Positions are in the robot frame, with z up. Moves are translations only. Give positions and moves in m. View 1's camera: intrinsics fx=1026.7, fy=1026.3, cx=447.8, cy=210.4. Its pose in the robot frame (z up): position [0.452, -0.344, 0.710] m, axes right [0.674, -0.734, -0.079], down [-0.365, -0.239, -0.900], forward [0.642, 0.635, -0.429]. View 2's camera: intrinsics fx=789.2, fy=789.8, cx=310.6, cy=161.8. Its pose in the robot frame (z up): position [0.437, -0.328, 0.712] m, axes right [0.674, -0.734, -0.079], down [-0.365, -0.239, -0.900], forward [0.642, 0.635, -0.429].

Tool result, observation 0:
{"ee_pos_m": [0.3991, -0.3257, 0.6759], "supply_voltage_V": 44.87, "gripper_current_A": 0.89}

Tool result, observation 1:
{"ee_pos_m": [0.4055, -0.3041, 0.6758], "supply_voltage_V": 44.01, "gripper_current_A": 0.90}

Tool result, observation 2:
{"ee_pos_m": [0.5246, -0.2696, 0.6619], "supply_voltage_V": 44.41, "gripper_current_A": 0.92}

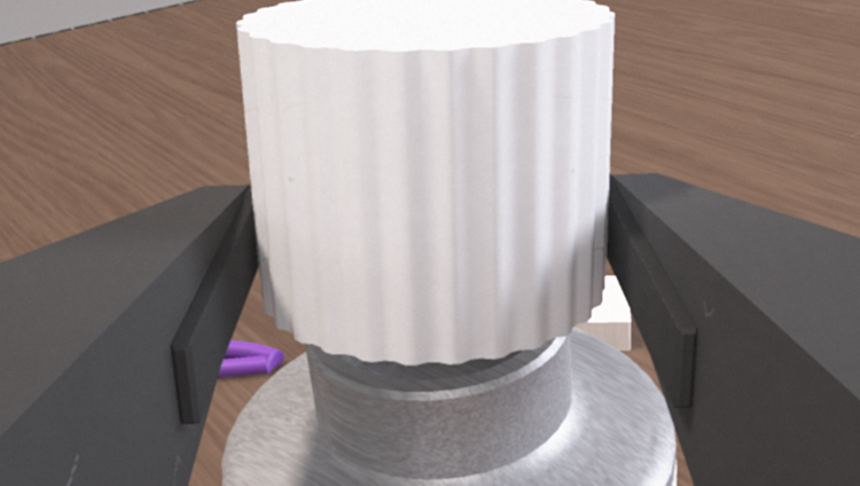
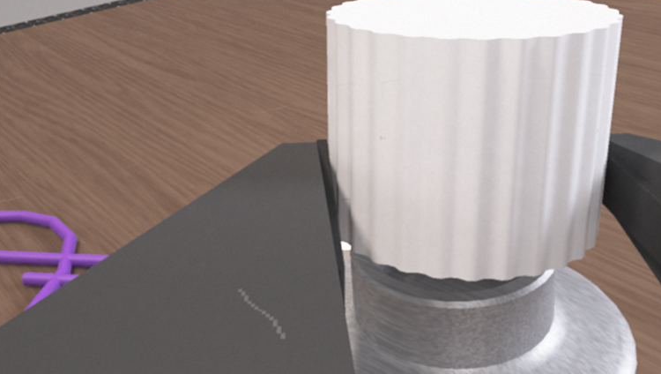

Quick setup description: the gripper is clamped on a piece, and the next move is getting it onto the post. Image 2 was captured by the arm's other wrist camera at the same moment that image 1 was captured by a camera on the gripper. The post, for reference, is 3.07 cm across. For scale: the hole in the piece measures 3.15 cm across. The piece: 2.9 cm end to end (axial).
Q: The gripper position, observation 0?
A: [0.3991, -0.3257, 0.6759]
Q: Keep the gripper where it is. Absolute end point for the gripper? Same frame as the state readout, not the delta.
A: [0.5246, -0.2696, 0.6619]
